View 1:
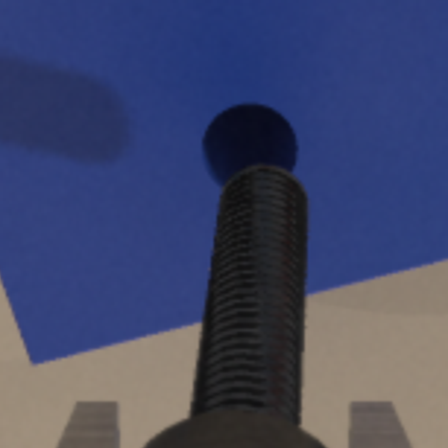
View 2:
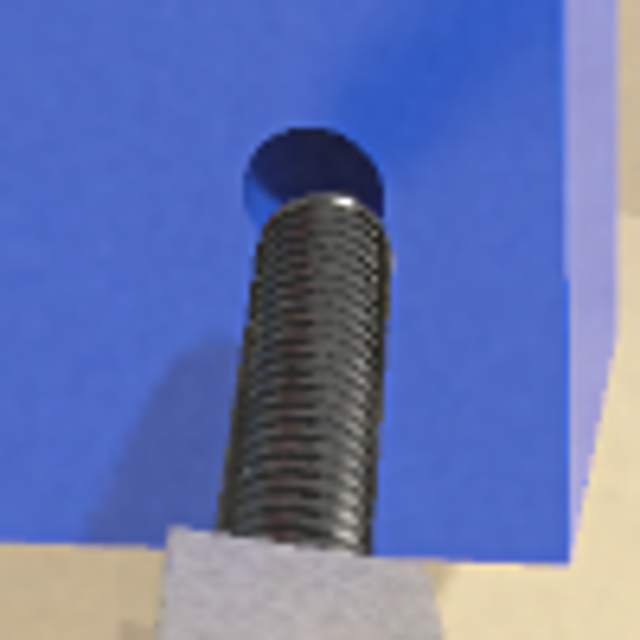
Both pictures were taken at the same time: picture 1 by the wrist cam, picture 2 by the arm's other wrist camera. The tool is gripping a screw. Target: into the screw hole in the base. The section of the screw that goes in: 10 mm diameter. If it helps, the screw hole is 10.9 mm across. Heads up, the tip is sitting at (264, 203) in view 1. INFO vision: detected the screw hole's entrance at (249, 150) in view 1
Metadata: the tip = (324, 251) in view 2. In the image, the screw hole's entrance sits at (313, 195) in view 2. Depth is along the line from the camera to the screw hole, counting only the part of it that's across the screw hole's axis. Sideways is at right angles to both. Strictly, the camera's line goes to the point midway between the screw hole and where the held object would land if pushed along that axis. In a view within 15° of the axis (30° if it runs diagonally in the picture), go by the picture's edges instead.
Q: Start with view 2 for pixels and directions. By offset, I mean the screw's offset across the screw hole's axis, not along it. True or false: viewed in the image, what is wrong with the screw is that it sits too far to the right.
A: True
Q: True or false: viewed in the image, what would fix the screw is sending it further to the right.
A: False
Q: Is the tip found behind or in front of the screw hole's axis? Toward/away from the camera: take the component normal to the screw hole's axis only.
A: In front
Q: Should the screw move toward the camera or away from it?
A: away
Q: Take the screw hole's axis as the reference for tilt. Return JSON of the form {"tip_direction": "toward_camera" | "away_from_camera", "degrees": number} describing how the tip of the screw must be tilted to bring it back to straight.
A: {"tip_direction": "away_from_camera", "degrees": 2}
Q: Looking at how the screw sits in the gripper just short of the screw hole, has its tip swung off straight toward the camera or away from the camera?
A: Its tip has swung 2° toward the camera.
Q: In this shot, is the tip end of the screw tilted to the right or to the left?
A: It's tilted to the left.
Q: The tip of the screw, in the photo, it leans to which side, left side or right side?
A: left
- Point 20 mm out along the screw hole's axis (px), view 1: (251, 208)
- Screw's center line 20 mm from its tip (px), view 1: (256, 295)
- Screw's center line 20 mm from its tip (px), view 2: (307, 412)
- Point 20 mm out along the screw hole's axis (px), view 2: (258, 321)
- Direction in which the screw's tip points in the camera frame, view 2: [0.08, -0.68, 0.73]
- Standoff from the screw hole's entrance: 11 mm
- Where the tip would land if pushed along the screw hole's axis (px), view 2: (351, 186)
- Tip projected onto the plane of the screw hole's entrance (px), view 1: (262, 172)
